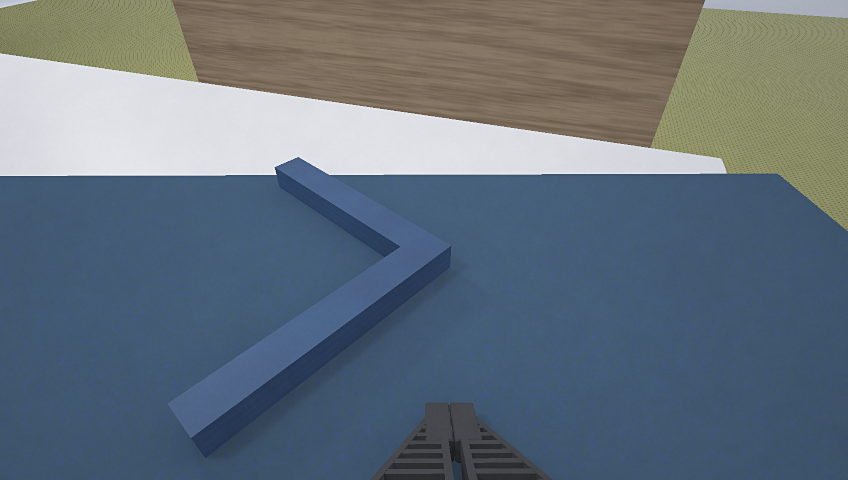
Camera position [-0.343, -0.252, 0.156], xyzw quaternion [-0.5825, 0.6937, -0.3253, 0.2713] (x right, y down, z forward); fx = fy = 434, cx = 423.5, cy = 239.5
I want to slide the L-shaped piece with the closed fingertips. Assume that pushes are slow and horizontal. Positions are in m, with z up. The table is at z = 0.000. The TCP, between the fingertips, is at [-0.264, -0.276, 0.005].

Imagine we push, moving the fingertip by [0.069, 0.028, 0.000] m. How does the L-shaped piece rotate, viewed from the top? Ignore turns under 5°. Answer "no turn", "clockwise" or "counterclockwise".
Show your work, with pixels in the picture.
The push goes from [449, 412] to [359, 287].
In the picture, it goes mostly up.
The center of mass is at [340, 259].
The push's line passes through the center of mass.
Pushing up, through the center of mass, slides it with almost no turn.
Answer: no turn

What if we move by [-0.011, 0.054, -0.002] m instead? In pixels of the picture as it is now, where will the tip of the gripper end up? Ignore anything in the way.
[297, 471]
